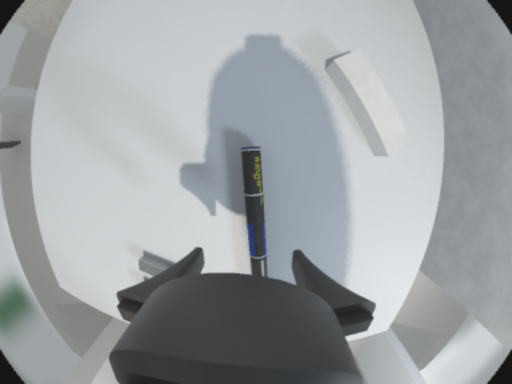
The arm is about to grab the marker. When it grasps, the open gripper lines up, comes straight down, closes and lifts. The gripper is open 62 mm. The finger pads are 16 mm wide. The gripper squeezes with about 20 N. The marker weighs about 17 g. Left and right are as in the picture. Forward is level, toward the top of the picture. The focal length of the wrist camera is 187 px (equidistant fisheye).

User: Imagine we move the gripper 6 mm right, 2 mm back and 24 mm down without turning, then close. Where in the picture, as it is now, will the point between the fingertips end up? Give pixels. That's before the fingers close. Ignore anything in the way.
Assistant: (257, 245)

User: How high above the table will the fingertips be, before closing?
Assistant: 26 mm

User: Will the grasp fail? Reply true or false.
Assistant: true

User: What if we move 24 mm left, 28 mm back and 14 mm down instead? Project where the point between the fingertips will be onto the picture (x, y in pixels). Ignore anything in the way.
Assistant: (219, 276)

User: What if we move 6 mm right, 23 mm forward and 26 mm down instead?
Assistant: (256, 215)
